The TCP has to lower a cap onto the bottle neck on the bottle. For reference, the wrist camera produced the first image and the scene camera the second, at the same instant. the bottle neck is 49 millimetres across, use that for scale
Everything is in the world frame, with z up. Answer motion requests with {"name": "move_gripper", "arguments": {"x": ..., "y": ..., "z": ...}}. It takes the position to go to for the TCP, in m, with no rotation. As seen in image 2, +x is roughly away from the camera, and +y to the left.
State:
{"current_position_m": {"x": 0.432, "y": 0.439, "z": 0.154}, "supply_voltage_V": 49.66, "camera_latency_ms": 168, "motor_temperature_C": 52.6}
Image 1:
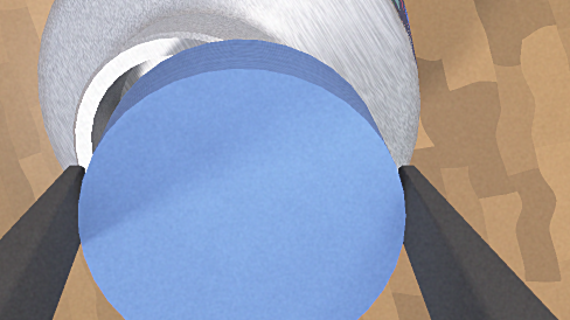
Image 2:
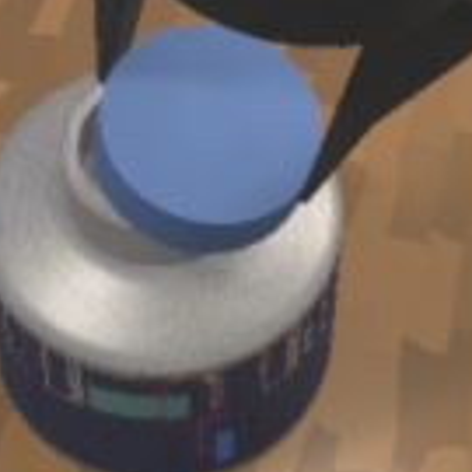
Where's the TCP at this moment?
{"x": 0.432, "y": 0.439, "z": 0.154}
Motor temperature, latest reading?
52.6 C
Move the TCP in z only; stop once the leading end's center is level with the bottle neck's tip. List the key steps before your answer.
Now at {"x": 0.432, "y": 0.439, "z": 0.154}
Move by {"x": 0.000, "y": 0.000, "z": -0.006}
x: 0.432 + 0.000 = 0.432
y: 0.439 + 0.000 = 0.439
z: 0.154 - 0.006 = 0.148
Final answer: {"name": "move_gripper", "arguments": {"x": 0.432, "y": 0.439, "z": 0.148}}
